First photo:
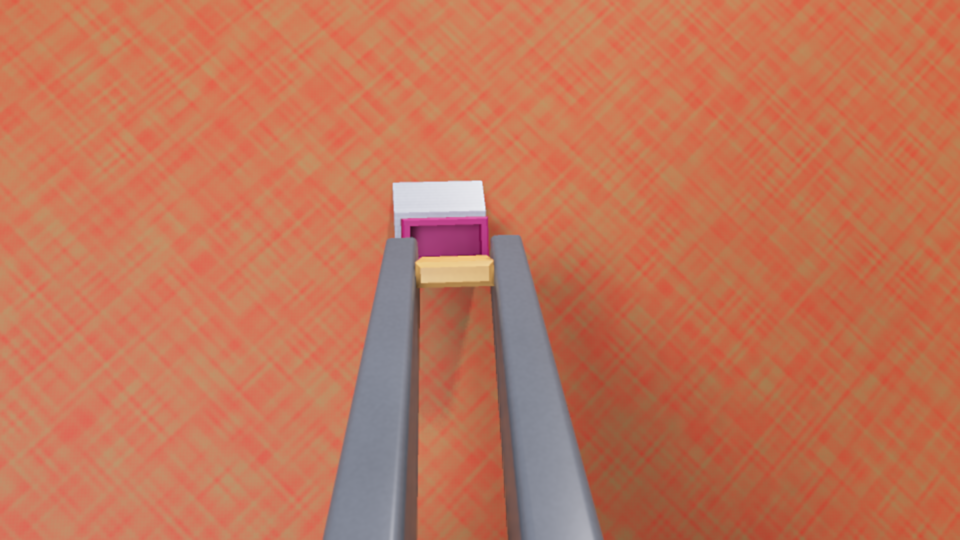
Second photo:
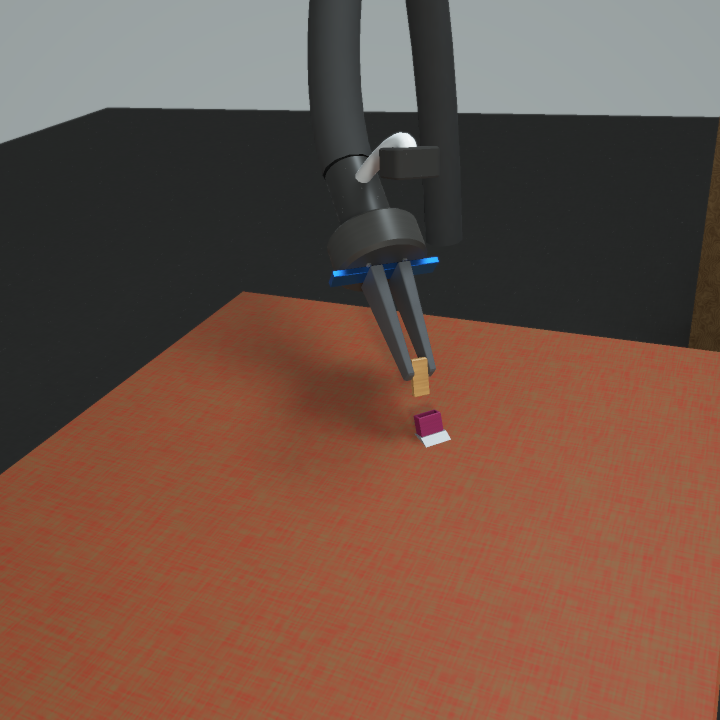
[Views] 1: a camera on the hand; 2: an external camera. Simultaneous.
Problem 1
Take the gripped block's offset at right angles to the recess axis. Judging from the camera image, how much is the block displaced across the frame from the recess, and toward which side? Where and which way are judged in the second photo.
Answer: 2.4 mm toward the left
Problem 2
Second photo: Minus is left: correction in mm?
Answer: 2.4 mm
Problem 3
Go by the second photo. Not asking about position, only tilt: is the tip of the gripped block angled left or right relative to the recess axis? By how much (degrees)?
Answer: 5° left
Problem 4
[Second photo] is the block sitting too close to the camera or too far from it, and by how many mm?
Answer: too far from the camera, 4.6 mm
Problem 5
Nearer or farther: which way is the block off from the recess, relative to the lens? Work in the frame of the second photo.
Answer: Farther
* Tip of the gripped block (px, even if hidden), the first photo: [454, 266]
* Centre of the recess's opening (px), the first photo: [446, 240]
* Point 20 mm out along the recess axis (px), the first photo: [453, 244]
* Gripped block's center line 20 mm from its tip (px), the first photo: [454, 271]
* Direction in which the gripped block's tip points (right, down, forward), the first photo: [-0.03, -0.05, 1.00]
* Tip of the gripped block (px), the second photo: [420, 395]
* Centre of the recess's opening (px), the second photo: [426, 413]
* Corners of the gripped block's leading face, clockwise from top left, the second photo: [413, 396], [426, 393], [428, 394], [415, 397]
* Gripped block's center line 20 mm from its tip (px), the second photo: [419, 372]
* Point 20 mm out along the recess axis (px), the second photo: [423, 391]
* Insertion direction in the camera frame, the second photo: [0.18, 0.95, 0.25]
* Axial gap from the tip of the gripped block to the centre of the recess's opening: 15.2 mm
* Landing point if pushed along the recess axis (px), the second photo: [423, 412]
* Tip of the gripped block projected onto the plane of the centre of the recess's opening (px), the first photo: [448, 262]
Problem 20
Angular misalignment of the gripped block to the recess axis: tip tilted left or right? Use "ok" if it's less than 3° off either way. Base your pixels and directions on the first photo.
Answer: Right
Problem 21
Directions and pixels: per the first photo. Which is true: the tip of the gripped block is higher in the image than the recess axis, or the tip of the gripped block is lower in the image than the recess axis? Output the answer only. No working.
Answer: Lower
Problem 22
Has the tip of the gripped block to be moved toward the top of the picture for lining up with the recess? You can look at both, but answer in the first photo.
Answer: Yes
